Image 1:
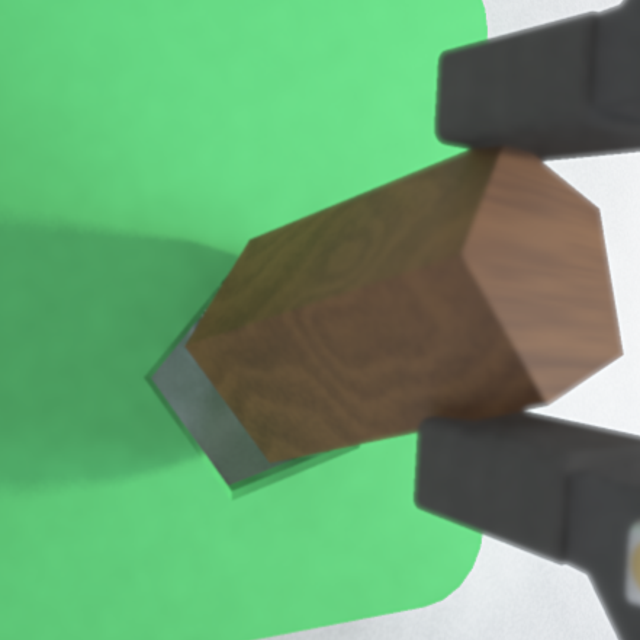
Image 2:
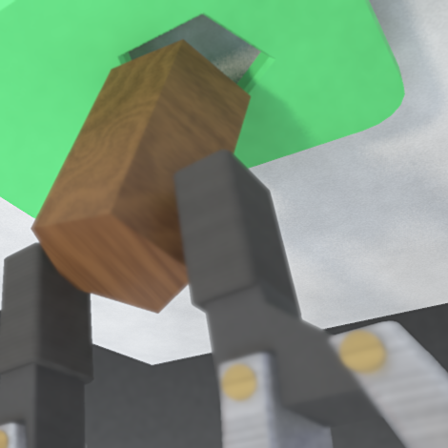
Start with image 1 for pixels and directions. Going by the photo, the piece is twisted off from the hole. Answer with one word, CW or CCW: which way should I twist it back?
CW
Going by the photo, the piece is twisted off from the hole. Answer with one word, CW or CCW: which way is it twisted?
CCW
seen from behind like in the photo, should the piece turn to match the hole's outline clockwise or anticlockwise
clockwise
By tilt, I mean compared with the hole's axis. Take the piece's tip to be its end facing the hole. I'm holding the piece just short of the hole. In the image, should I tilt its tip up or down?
Up
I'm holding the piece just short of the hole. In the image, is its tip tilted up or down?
Down
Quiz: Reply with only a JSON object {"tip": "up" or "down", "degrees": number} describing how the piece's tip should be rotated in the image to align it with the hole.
{"tip": "up", "degrees": 9}
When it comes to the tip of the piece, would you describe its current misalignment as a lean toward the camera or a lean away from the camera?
Toward
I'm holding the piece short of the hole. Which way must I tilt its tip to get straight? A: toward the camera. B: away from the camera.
B
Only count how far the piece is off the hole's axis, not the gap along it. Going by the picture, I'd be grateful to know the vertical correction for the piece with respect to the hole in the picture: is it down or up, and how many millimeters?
Down, 4.0 mm
